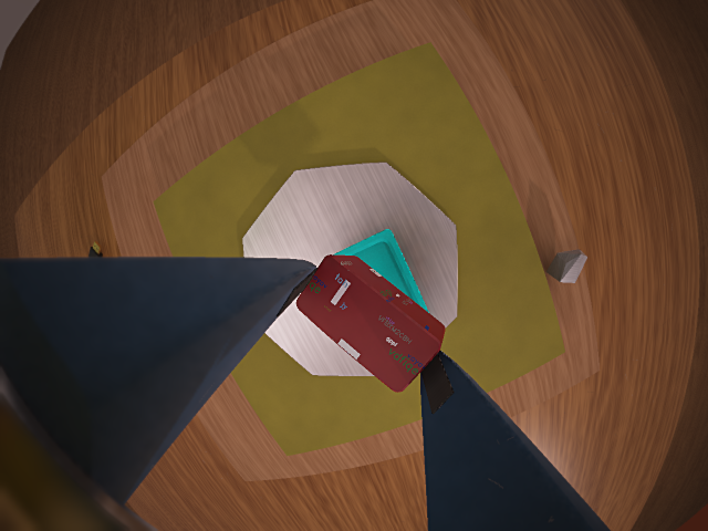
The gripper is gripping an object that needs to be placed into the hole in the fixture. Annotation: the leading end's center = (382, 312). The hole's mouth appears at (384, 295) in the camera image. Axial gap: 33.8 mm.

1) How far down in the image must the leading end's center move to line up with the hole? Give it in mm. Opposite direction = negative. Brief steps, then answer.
Leading end at (382, 312), hole at (384, 295)
Gap along the axis ≈ 33.8 mm
Pushed straight in, it lands at (384, 295)
Its miss has a component of 0.0 px down in the image
Scale that way ≈ 1.65 px/mm
Offset = 0.0 / 1.65 = 0.0 mm
Answer: 0.0
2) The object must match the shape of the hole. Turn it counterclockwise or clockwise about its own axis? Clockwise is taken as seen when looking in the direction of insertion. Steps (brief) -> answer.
Across its leading end, its midline runs from (338, 276) to (428, 349)
Matched to the hole, that would run from (359, 258) to (404, 365)
So it's rolled about 29° counterclockwise
Answer: Clockwise
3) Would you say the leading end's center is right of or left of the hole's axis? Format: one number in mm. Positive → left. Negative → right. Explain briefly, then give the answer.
Leading end at (382, 312), hole at (384, 295)
Gap along the axis ≈ 33.8 mm
Pushed straight in, it lands at (384, 295)
Its miss has a component of 0.5 px right
Scale that way ≈ 1.7 px/mm
Offset = 0.5 / 1.7 = 0.3 mm
Answer: -0.3
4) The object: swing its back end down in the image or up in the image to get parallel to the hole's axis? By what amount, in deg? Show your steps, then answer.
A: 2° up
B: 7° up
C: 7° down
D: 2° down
Leading end at (382, 312)
20 mm back along its center line: (369, 320)
If it were straight, that would be at (380, 326)
The difference has a component of 5.2 px up in the image
At about 2.27 px/mm, that's 5.2 / 2.27 = 2.3 mm
Its back end leans asin(2.3 / 20) = 7° that way, so its leading end points down in the image
Answer: C
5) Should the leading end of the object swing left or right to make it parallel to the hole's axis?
Left
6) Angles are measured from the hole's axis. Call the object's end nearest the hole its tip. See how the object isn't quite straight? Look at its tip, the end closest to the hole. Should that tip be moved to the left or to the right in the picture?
Left
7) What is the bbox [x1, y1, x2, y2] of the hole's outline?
[339, 239, 426, 347]
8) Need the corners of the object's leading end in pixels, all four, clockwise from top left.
(353, 254), (446, 328), (410, 369), (324, 297)
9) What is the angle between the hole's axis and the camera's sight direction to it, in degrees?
14°
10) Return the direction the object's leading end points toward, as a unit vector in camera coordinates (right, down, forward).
[0.32, -0.02, 0.95]
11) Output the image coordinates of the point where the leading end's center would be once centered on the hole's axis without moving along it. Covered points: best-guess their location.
(381, 312)
